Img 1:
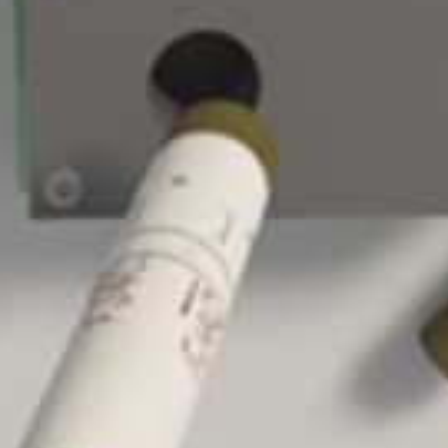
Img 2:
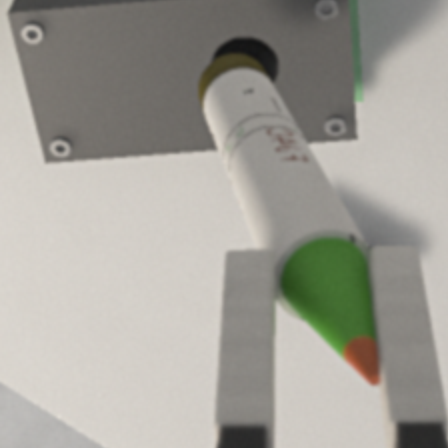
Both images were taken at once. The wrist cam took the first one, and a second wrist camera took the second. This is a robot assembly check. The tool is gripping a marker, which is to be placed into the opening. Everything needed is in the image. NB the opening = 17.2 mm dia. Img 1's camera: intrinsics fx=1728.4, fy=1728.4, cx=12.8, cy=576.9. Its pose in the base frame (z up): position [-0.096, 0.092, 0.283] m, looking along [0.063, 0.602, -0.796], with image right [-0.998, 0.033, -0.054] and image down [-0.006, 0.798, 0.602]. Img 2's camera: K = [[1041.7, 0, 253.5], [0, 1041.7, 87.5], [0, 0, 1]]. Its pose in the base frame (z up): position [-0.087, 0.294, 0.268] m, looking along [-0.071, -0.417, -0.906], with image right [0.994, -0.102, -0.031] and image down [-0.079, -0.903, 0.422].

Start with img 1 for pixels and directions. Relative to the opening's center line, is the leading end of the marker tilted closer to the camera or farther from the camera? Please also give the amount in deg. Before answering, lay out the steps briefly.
Leading end at (221, 152)
50 mm back along its center line: (146, 335)
If it were straight, that would be at (241, 278)
The difference has a component of 46.8 px farther from the camera
At about 7.79 px/mm, that's 46.8 / 7.79 = 6.0 mm
Its rear end leans asin(6.0 / 50) = 7° that way, so its leading end points closer to the camera
So: 7° closer
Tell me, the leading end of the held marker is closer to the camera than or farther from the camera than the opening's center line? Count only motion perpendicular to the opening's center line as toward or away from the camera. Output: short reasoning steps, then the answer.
Img 1: leading end at (221, 152), opening at (204, 87)
Img 2: leading end at (232, 86), opening at (245, 66)
Let g be the gap along the axis, d the offset away from img 1's camera, and s the offset to the right in img 1
s ≈ 1.1 mm
In img 1 it looks 9.3 mm out along the axis: 0.26 g + 0.97 d - 0.01 s = 9.3
In img 2 it looks 4.8 mm out along the axis: 0.5 g - 0.82 d + 0.28 s = 4.8
Solving: g = 17.2 mm, d = 5.0 mm
So: Farther
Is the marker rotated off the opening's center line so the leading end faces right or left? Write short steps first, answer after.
Leading end at (221, 152)
50 mm back along its center line: (146, 335)
If it were straight, that would be at (241, 278)
The difference has a component of 103.5 px left
At about 8.38 px/mm, that's 103.5 / 8.38 = 12.4 mm
Its rear end leans asin(12.4 / 50) = 14° that way, so its leading end points right
So: Right
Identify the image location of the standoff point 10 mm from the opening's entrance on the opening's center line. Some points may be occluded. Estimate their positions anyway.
(206, 106)
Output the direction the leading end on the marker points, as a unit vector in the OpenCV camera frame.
[0.27, -0.63, 0.73]
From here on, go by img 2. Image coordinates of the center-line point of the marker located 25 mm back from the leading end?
(252, 127)
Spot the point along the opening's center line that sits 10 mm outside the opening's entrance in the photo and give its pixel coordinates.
(244, 87)
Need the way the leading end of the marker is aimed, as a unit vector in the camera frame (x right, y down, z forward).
[-0.19, -0.35, 0.92]
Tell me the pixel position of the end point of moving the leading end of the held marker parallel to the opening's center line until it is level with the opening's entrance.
(234, 50)
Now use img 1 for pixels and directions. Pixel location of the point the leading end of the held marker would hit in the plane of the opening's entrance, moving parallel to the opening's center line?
(216, 119)
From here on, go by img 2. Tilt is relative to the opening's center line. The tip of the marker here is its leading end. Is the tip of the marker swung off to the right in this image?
No.
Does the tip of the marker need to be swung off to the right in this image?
Yes.
